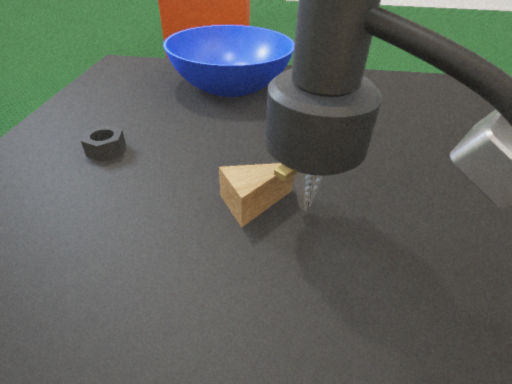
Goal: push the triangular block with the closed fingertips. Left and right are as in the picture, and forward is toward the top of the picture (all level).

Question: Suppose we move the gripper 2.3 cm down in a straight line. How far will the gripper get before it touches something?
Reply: About 0.9 cm
